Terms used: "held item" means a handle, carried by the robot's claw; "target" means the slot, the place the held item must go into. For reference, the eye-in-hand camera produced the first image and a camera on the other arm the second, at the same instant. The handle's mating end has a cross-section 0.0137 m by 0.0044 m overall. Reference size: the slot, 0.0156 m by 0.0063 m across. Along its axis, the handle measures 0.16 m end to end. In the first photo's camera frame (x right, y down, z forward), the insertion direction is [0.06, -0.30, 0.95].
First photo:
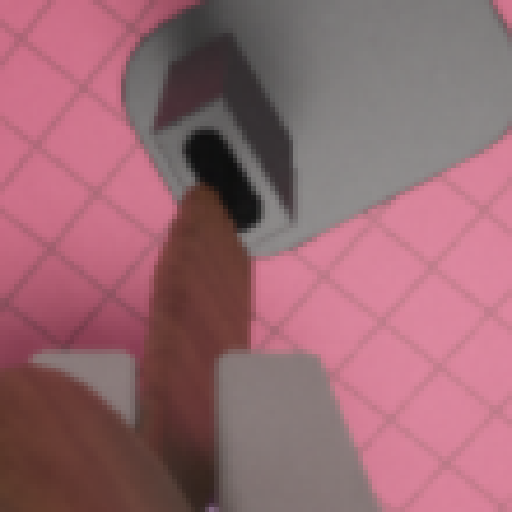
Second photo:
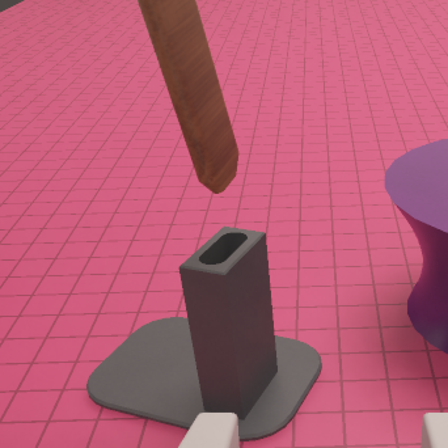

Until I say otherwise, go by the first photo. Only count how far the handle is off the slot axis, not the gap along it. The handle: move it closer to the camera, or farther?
Closer
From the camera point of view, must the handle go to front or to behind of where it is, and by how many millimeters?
To front, 2 mm
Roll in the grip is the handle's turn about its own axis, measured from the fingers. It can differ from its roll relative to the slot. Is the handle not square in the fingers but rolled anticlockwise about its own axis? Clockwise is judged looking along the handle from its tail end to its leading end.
Yes
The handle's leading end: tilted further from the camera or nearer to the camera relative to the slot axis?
Further
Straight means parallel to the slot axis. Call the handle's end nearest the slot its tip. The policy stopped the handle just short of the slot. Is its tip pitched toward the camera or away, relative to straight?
Its tip is pitched away from the camera.
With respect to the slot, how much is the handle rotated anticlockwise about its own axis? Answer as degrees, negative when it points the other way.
1
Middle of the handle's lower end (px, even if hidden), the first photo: (218, 230)
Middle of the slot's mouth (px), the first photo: (223, 180)
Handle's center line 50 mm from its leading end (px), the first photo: (205, 300)
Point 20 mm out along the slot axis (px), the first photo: (218, 228)
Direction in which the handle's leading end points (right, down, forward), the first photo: [0.05, -0.12, 0.99]
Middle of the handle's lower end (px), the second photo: (224, 183)
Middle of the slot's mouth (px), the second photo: (223, 247)
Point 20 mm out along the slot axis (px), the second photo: (212, 158)
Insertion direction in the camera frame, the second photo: [0.02, 0.80, 0.60]
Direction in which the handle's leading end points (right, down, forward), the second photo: [0.17, 0.72, 0.68]
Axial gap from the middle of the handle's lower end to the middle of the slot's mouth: 14 mm
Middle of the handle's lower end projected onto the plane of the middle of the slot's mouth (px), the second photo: (232, 244)
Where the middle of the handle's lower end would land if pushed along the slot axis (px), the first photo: (222, 195)
